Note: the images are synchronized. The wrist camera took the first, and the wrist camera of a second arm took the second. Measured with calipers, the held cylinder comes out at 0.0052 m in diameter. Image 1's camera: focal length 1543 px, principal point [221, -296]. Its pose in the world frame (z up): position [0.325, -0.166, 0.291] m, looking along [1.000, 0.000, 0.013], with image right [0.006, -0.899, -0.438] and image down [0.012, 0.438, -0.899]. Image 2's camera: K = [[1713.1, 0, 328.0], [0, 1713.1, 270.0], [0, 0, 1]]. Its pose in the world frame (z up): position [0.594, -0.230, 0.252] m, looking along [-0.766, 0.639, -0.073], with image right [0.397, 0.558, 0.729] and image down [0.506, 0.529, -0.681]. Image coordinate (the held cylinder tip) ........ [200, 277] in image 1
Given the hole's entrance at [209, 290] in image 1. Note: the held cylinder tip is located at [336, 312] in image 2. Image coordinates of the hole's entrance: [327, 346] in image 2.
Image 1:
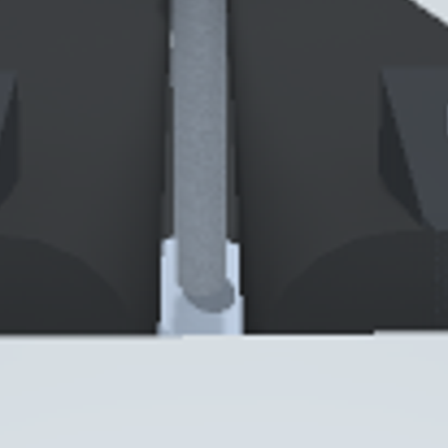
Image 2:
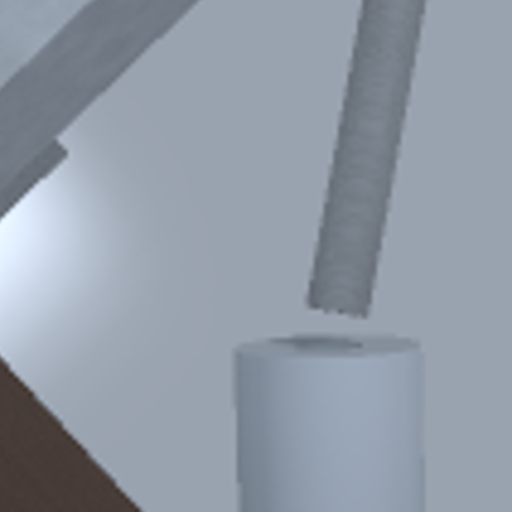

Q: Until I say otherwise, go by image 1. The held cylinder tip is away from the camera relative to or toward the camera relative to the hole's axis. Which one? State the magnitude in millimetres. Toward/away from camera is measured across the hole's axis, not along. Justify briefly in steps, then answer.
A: Image 1: tip at [200, 277], hole at [209, 290]
Image 2: tip at [336, 312], hole at [327, 346]
Let g be the gap along the axis, d the offset away from image 1's camera, and s the offset to the right in image 1
s ≈ -1.3 mm
In image 1 it looks 0.9 mm out along the axis: 0.69 g + 0.73 d = 0.9
In image 2 it looks 2.8 mm out along the axis: 0.99 g - 0.12 d - 0.04 s = 2.8
Solving: g = 2.6 mm, d = -1.2 mm
Answer: toward, 1.2 mm
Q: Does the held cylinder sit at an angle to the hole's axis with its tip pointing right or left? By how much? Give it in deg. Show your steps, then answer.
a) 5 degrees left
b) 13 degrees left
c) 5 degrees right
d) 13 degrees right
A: Tip at [200, 277]
30 mm back along its center line: [199, 49]
If it were straight, that would be at [272, 60]
The difference has a component of 73.0 px left
At about 10.39 px/mm, that's 73.0 / 10.39 = 7.0 mm
Its tail end leans asin(7.0 / 30) = 13° that way, so its tip points right
Answer: d
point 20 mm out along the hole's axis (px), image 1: [255, 152]
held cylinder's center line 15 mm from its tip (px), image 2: [369, 133]
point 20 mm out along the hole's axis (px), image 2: [320, 99]
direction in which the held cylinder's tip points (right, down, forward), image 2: [-0.18, 0.98, -0.04]
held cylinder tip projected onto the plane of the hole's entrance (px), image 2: [337, 343]
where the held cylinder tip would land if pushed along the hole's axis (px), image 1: [194, 294]
